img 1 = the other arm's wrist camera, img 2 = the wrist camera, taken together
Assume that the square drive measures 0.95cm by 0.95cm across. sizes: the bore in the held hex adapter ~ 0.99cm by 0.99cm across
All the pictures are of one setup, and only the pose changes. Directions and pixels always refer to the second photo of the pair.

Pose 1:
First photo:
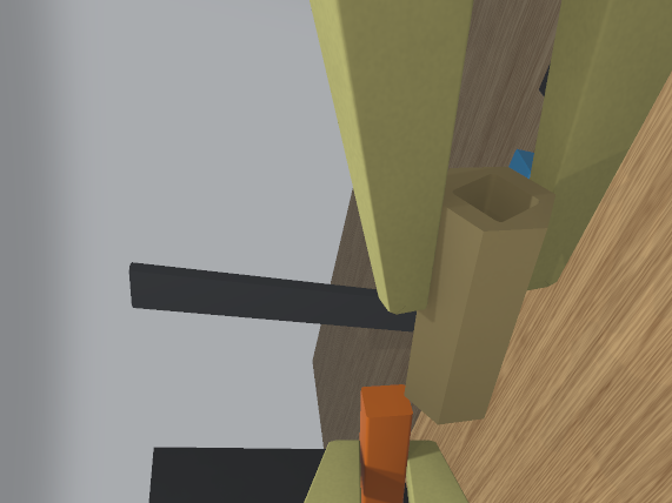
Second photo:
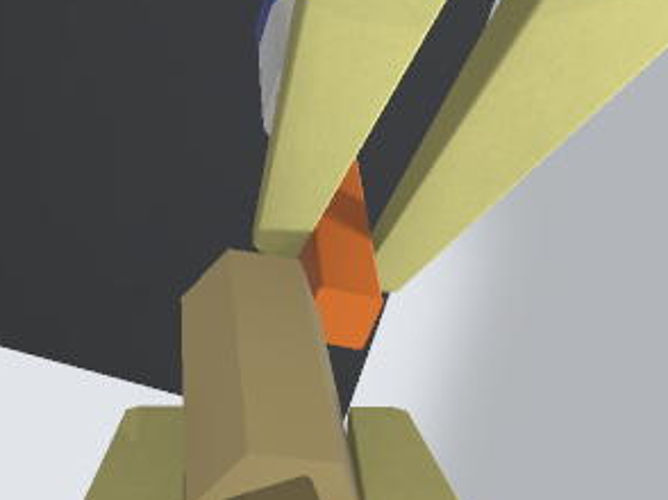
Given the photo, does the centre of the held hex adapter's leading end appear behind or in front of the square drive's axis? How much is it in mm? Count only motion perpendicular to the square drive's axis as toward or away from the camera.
In front, 4.6 mm
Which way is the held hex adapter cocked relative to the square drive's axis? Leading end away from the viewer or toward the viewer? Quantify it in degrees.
Away, 8°
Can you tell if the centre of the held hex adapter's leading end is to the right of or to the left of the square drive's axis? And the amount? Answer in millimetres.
Left, 12.3 mm
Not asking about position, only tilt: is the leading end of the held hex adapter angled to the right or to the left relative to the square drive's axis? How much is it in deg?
Left, 3°

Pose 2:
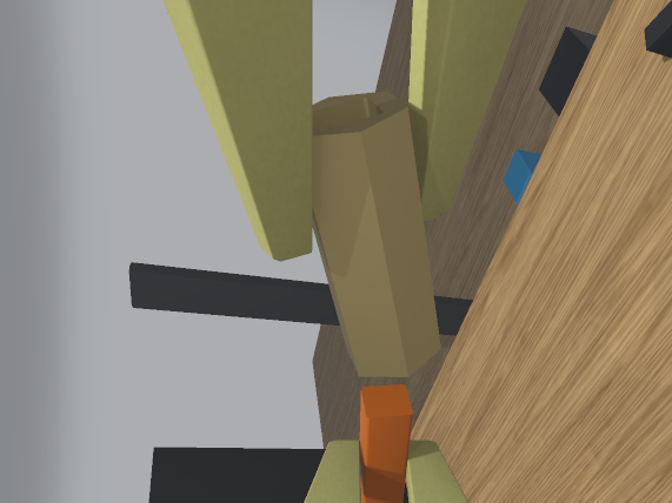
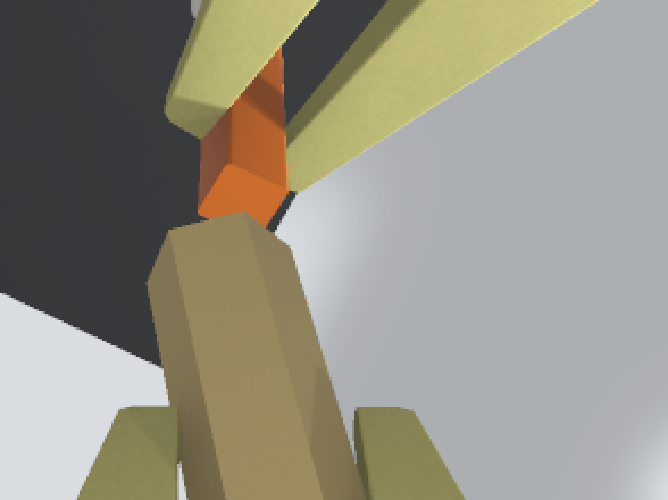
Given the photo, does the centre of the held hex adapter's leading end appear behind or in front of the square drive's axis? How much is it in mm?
Behind, 2.9 mm
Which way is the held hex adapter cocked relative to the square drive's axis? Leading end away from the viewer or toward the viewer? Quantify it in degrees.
Toward, 7°
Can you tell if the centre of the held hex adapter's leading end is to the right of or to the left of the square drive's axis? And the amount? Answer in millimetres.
Left, 3.1 mm
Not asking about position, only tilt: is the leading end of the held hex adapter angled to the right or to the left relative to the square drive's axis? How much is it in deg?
Left, 11°

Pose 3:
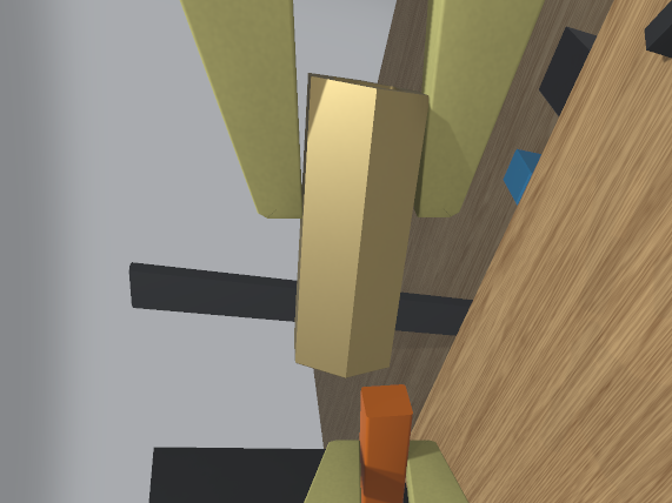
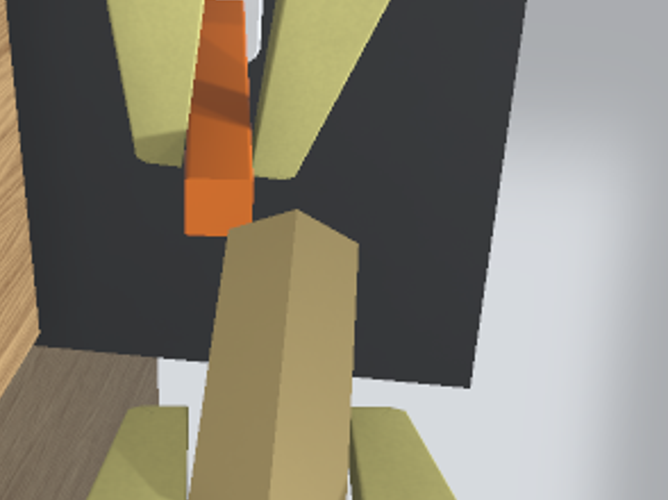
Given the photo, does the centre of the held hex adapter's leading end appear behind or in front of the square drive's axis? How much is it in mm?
Behind, 0.2 mm
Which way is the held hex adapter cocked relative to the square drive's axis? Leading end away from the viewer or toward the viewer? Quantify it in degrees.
Toward, 10°
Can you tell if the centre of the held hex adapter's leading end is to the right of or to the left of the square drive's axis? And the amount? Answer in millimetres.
Right, 9.5 mm
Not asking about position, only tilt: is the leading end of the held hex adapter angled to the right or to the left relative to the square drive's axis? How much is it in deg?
Right, 7°

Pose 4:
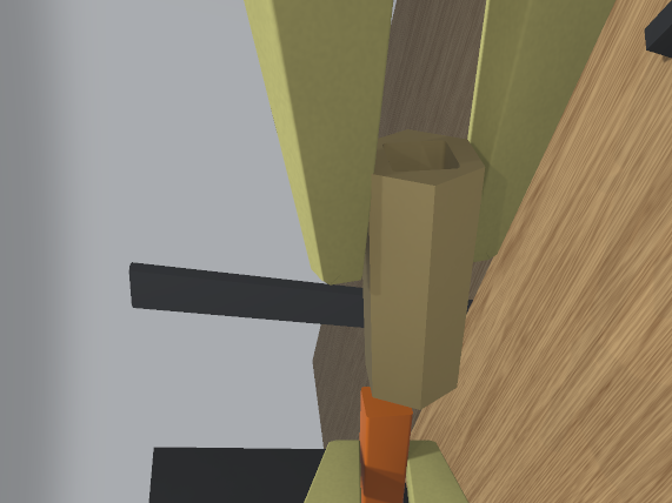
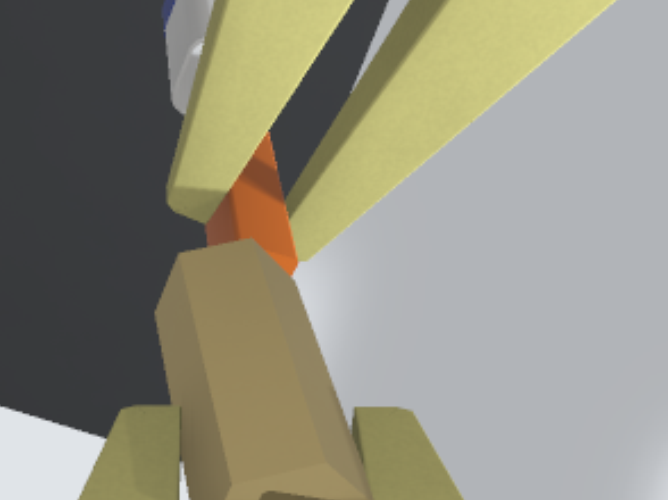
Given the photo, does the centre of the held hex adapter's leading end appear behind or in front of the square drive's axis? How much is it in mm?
In front, 1.5 mm
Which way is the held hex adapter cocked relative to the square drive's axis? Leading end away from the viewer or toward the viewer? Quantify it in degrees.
Away, 1°
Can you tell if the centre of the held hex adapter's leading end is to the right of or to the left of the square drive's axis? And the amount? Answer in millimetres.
Left, 4.5 mm
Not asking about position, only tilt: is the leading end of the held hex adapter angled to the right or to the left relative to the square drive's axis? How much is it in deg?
Left, 4°

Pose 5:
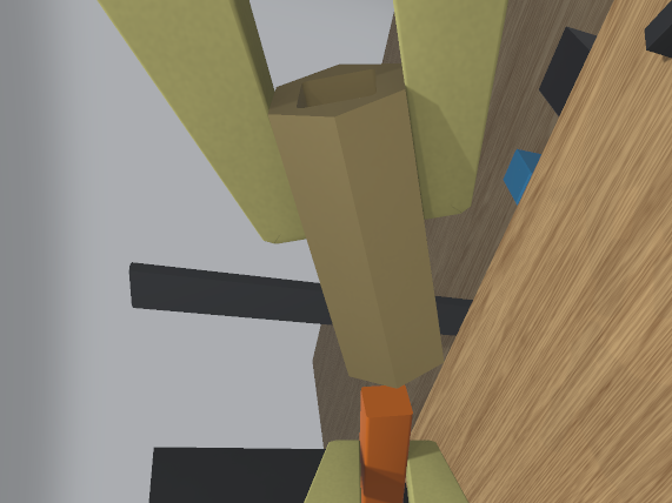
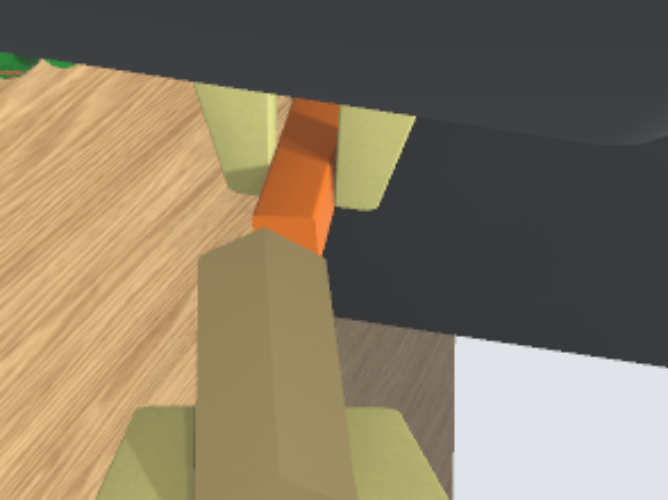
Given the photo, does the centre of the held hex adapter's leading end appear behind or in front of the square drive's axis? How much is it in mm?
In front, 4.5 mm
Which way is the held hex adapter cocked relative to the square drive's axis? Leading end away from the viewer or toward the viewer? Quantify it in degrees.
Away, 6°
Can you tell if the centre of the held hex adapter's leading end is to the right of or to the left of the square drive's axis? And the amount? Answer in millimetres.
Left, 1.6 mm
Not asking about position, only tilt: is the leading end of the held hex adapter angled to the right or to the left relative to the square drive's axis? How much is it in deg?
Left, 12°
